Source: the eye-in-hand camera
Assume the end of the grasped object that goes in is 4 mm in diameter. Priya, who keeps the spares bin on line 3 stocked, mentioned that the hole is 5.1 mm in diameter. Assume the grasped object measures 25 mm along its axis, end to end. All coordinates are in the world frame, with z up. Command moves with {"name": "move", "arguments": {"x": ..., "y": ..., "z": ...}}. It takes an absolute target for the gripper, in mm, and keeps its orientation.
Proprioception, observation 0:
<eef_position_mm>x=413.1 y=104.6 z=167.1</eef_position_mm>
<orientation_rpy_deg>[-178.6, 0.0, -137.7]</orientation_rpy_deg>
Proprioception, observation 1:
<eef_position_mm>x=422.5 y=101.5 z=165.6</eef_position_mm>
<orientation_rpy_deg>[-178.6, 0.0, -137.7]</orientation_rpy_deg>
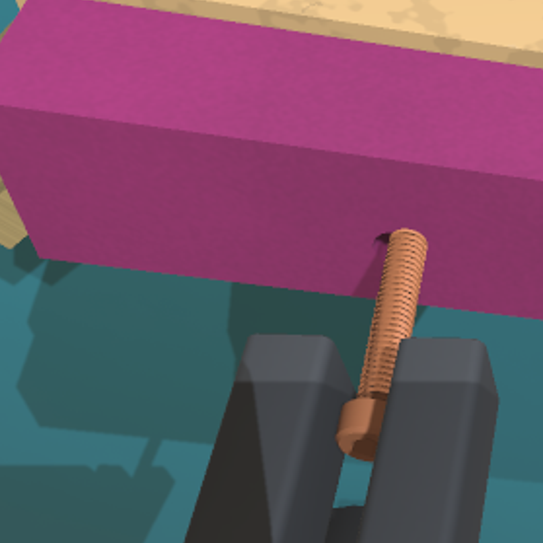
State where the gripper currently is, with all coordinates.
x=422.5 y=101.5 z=165.6
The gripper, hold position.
{"name": "move", "arguments": {"x": 422.5, "y": 101.5, "z": 165.6}}
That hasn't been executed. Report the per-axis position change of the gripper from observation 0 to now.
x=9.4 y=-3.1 z=-1.5
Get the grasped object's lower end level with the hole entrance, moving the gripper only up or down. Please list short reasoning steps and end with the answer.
Now at x=422.5 y=101.5 z=165.6
Move by x=0.0 y=0.0 z=-0.8
x: 422.5 + 0.0 = 422.5
y: 101.5 + 0.0 = 101.5
z: 165.6 - 0.8 = 164.8
Answer: {"name": "move", "arguments": {"x": 422.5, "y": 101.5, "z": 164.8}}
